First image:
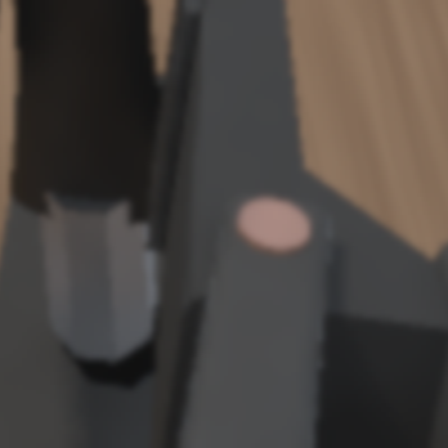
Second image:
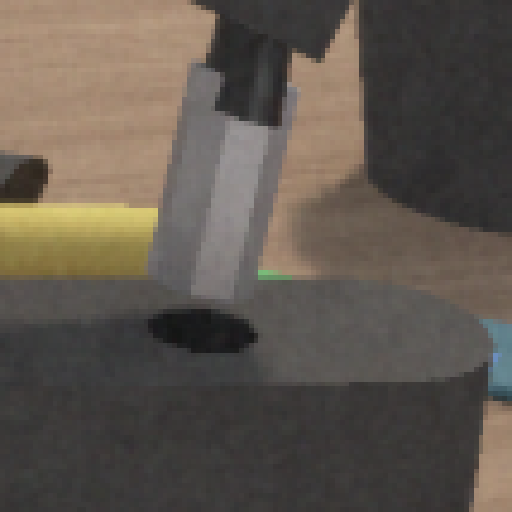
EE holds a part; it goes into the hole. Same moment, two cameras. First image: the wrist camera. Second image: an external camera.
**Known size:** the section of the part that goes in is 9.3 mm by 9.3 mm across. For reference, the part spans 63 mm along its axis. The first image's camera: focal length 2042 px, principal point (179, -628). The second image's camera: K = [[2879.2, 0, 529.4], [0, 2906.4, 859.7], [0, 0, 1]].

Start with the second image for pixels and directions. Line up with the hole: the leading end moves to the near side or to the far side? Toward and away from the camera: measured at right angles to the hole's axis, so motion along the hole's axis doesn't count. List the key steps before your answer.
The second image: leading end at (198, 288), hole at (202, 329)
The first image: leading end at (104, 316), hole at (117, 333)
Let g be the gap along the axis, d the offset away from the second image's camera, and s the offset to the right in the second image
s ≈ -0.7 mm
In the second image it looks 3.6 mm out along the axis: 0.92 g + 0.38 d = 3.6
In the first image it looks -1.4 mm across the axis (right is positive): -0.97 d + 0.23 s = -1.4
Solving: g = 3.4 mm, d = 1.3 mm
So: near side

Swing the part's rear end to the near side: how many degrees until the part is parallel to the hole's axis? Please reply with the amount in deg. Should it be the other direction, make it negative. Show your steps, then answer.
If it were straight, the part would be seen about 68° from end-on
It's seen about 80° from end-on
Its rear end leans 80 - 68 = 12° to the far side, so its leading end points to the near side
So: 12

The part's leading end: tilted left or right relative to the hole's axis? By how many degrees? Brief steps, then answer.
Leading end at (198, 288)
20 mm back along its center line: (246, 67)
If it were straight, that would be at (215, 71)
The difference has a component of 30.9 px right
At about 11.37 px/mm, that's 30.9 / 11.37 = 2.7 mm
Its rear end leans asin(2.7 / 20) = 8° that way, so its leading end points left
So: left, 8 degrees
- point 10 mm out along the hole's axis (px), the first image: (126, 280)
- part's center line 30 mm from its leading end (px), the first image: (87, 81)
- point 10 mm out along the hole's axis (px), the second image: (211, 224)
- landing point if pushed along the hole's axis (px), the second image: (195, 323)
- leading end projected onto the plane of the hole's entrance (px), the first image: (101, 333)

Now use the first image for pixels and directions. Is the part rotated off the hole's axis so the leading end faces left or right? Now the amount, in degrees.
right, 10 degrees

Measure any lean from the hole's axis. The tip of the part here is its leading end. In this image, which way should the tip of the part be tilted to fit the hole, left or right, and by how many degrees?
Left, 10 degrees

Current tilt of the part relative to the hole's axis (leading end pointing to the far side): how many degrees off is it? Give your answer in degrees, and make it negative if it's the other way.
-10

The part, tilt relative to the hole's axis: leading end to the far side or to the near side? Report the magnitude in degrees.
near side, 10 degrees

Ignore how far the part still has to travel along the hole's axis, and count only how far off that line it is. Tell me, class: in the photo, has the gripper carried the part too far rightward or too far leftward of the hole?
It has carried it too far leftward.

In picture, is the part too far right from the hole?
No
